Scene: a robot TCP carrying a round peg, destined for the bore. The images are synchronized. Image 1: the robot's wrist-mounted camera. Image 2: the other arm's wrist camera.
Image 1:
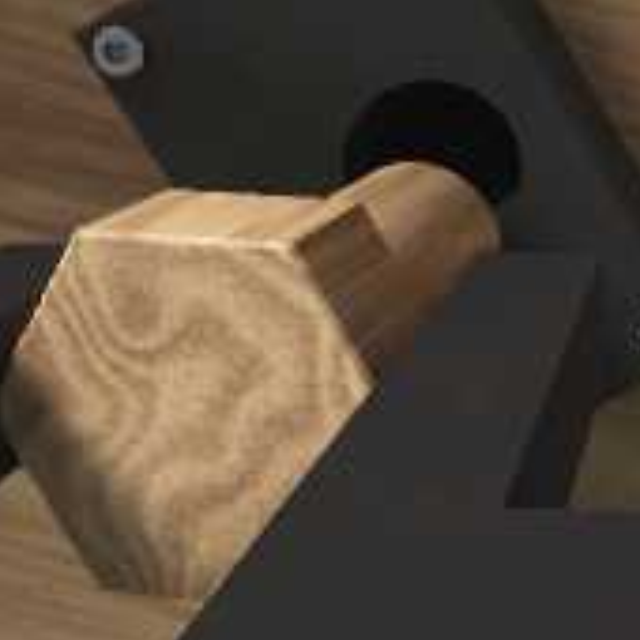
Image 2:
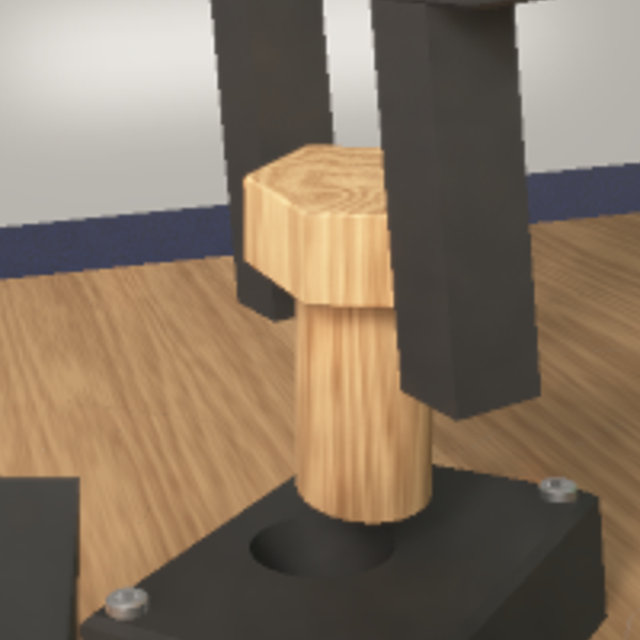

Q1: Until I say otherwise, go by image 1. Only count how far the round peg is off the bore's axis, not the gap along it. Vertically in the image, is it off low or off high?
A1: Low
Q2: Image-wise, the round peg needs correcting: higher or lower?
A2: Higher
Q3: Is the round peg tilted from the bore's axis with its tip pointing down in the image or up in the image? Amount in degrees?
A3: 1.0° down
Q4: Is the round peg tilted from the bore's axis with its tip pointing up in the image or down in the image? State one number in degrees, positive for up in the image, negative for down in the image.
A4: -1.0
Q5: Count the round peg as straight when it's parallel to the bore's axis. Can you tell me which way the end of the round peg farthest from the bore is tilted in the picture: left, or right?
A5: Left
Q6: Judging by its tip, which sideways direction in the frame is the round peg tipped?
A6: Right
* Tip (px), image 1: (417, 246)
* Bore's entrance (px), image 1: (432, 167)
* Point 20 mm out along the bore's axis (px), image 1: (401, 207)
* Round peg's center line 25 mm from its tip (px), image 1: (336, 310)
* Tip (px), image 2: (363, 485)
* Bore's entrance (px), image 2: (321, 545)
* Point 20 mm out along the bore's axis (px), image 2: (313, 429)
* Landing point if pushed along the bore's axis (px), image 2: (366, 534)
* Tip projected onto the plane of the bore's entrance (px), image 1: (430, 227)
